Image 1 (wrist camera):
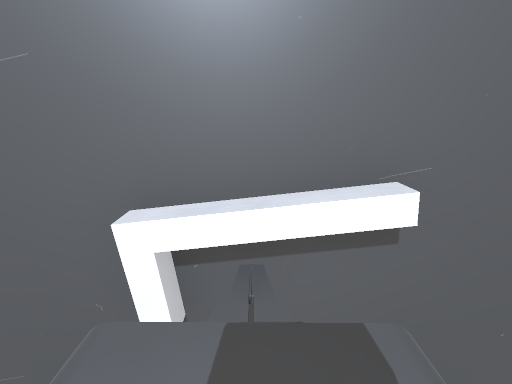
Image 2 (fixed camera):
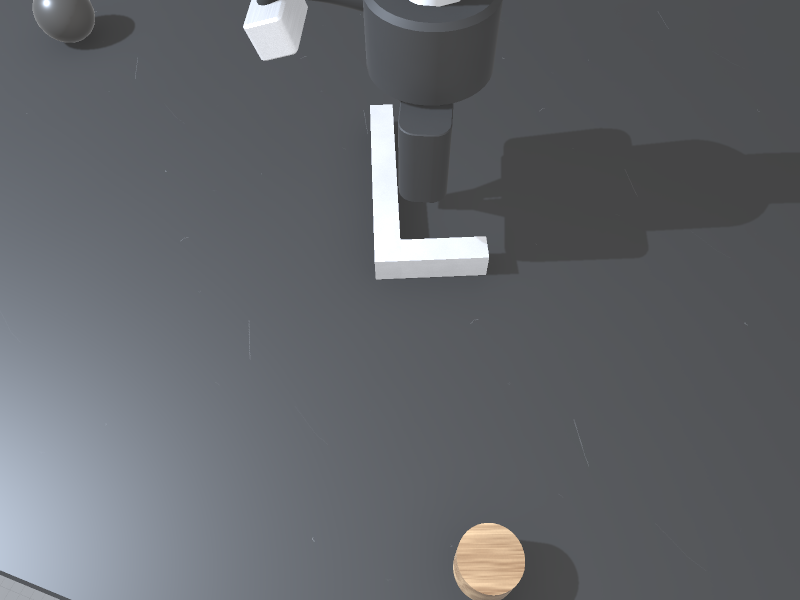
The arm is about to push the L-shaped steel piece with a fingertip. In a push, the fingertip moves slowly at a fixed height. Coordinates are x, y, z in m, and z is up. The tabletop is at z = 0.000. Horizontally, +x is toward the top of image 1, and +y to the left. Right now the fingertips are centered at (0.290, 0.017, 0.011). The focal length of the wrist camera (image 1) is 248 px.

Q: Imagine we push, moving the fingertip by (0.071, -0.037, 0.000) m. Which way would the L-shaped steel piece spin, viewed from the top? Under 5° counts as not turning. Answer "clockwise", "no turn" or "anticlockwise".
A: anticlockwise

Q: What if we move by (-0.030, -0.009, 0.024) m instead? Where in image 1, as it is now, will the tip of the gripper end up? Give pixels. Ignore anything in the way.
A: (270, 346)

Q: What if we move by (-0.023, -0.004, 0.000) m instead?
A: (258, 299)

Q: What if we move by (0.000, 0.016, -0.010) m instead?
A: (226, 257)
